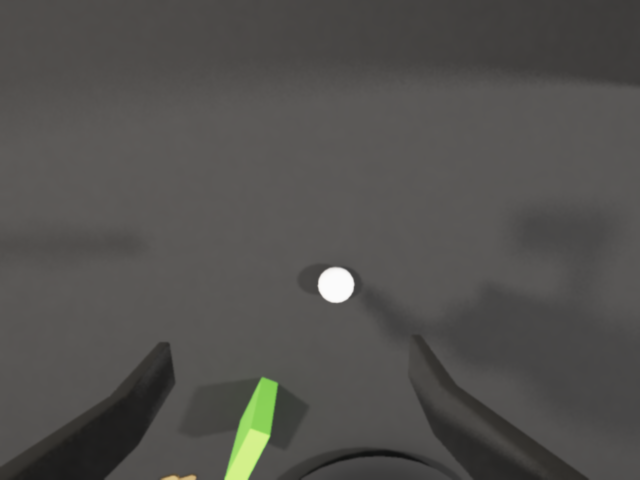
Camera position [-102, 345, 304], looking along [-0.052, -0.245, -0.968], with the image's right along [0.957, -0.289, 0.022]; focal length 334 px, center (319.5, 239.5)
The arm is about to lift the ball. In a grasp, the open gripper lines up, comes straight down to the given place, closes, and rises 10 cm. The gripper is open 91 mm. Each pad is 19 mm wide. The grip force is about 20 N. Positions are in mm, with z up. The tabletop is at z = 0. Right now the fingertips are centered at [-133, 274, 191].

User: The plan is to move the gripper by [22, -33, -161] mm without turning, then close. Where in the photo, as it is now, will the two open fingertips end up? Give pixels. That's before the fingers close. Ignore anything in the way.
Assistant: [286, 275] and [390, 272]

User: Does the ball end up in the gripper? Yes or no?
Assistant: No

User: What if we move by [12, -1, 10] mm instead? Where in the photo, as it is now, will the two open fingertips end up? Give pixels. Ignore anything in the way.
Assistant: [193, 375] and [449, 367]

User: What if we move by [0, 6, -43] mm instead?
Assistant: [202, 301] and [382, 296]

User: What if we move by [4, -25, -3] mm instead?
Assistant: [209, 407] and [429, 400]

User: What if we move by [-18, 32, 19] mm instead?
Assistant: [51, 330] and [345, 322]
